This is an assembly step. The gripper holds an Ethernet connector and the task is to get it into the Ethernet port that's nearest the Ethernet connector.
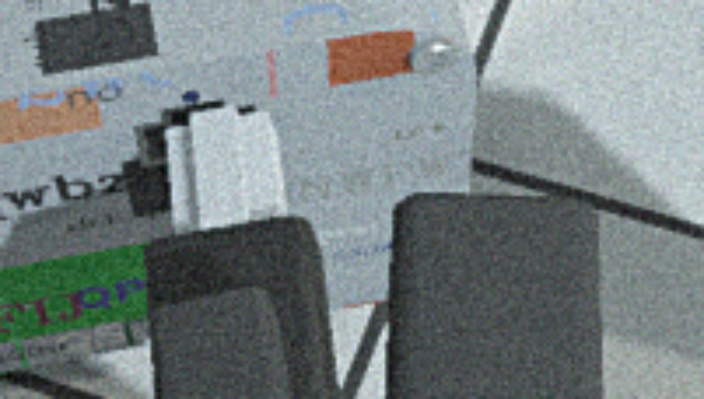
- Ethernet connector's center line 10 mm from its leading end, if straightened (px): (237, 206)
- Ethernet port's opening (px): (197, 136)

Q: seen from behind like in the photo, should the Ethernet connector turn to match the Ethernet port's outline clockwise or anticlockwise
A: clockwise

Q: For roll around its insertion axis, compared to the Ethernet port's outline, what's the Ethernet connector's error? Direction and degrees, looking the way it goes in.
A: Counterclockwise 8°
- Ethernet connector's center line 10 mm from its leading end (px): (230, 209)
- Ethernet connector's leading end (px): (222, 132)

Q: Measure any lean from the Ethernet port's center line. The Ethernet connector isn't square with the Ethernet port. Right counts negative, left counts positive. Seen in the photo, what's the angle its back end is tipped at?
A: 5°

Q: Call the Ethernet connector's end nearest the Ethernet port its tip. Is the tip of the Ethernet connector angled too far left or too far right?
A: Too far right
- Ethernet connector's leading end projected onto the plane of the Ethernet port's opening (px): (219, 118)

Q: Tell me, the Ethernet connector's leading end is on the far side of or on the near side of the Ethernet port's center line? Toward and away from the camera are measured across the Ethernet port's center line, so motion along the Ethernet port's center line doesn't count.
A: Near side

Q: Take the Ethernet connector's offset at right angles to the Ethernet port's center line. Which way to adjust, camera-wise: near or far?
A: Far.
